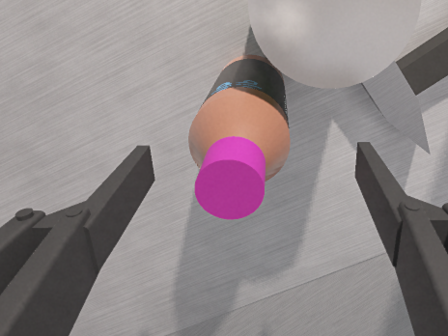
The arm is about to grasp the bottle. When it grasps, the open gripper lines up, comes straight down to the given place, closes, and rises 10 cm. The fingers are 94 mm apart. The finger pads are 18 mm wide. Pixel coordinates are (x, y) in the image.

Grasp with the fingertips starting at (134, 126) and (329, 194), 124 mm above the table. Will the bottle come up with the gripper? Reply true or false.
true
